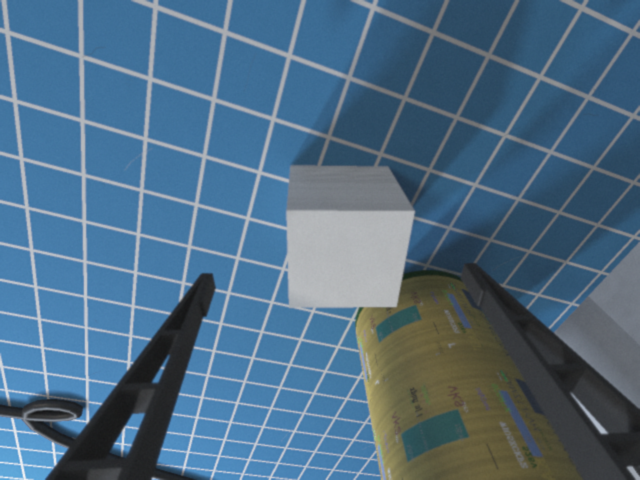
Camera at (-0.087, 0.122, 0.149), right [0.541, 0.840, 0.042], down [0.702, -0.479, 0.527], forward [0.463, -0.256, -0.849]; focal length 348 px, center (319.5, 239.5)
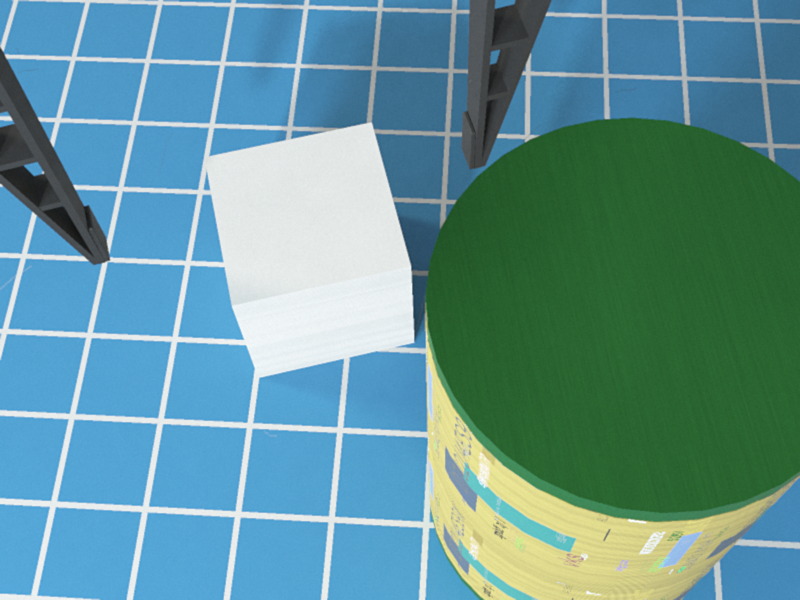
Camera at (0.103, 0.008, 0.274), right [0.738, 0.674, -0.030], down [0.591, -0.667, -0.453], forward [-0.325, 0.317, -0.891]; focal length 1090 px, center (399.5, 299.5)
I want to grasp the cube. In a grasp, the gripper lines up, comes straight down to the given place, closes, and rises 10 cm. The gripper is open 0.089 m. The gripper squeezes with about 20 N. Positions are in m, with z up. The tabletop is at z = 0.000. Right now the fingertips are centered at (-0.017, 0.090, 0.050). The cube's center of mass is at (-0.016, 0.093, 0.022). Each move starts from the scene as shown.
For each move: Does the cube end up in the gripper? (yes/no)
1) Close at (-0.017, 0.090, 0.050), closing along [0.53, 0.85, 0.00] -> no
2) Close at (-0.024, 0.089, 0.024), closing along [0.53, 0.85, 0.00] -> yes
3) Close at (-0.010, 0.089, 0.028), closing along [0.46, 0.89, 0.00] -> yes
